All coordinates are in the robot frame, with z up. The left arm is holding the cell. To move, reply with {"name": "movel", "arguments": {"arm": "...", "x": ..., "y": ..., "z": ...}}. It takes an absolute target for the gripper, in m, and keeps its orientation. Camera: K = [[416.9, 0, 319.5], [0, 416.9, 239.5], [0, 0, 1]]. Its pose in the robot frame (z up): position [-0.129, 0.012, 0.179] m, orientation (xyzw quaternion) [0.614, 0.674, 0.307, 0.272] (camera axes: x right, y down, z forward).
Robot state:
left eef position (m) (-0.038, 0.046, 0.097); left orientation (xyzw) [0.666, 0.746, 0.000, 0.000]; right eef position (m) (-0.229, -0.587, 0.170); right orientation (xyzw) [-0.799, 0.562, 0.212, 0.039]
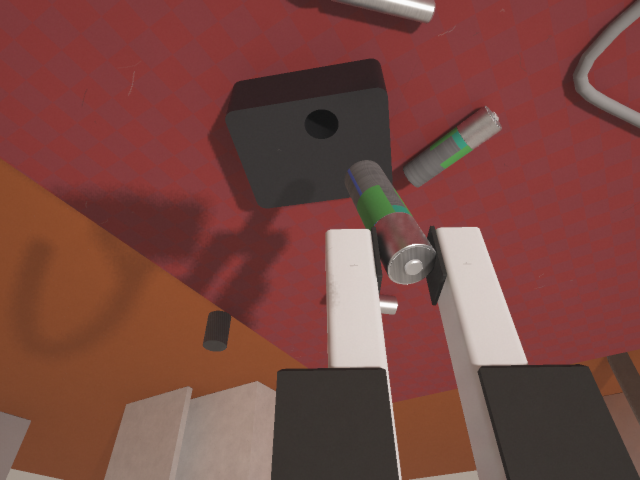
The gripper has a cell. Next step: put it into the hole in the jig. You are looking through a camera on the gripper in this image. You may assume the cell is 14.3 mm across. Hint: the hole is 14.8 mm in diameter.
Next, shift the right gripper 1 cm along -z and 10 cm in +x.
{"name": "movel", "arguments": {"arm": "right", "x": -0.129, "y": -0.587, "z": 0.160}}
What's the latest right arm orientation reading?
[-0.799, 0.562, 0.212, 0.039]
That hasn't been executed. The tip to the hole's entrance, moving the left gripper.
{"name": "movel", "arguments": {"arm": "left", "x": -0.033, "y": 0.032, "z": 0.057}}
